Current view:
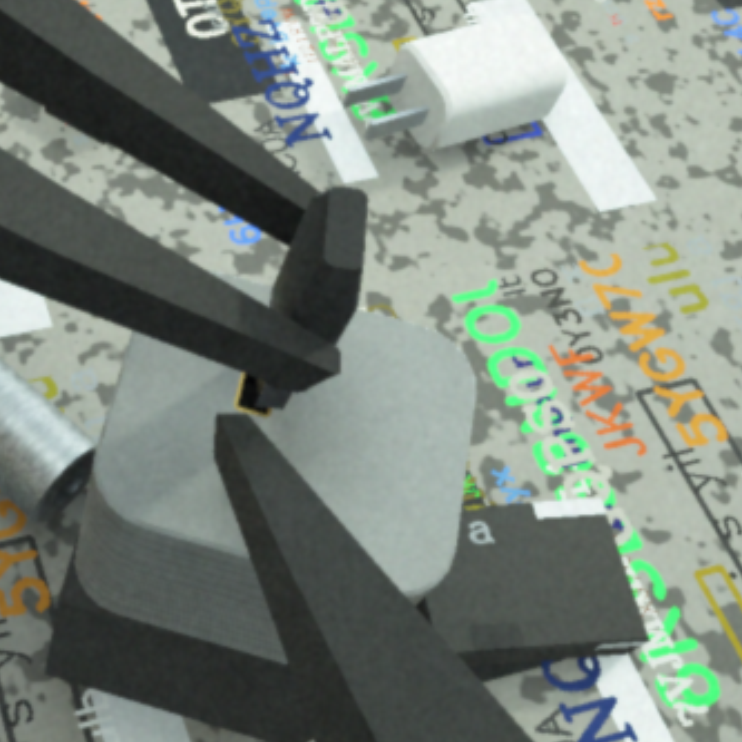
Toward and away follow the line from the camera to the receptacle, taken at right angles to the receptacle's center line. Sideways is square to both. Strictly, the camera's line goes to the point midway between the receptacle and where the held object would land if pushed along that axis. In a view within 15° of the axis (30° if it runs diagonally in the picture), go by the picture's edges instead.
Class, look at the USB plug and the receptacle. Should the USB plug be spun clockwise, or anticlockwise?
clockwise
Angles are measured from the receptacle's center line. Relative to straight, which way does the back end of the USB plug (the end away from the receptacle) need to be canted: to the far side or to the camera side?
Far side
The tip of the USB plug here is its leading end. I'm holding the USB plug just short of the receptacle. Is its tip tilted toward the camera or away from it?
Away from the camera.
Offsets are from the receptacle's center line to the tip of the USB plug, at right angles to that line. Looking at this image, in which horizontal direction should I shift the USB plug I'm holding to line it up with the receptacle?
To the left.
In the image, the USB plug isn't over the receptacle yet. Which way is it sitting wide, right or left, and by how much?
Right, 1.6 mm
